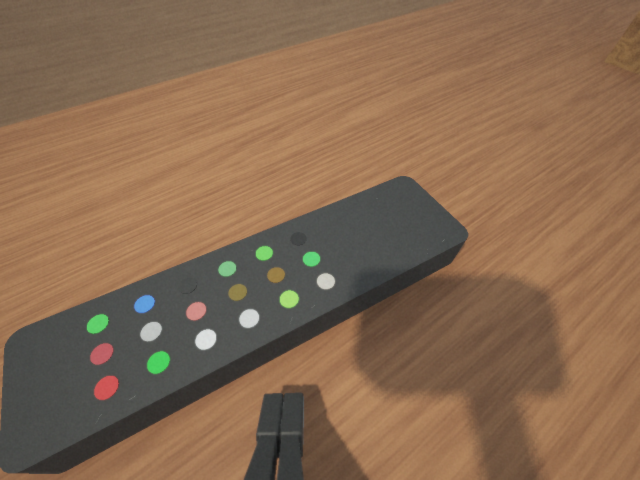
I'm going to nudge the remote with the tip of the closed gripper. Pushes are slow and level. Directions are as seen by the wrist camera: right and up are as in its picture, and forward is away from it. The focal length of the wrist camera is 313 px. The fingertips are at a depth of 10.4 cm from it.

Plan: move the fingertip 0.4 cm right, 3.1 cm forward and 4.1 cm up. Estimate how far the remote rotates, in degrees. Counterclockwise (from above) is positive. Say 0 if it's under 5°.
11
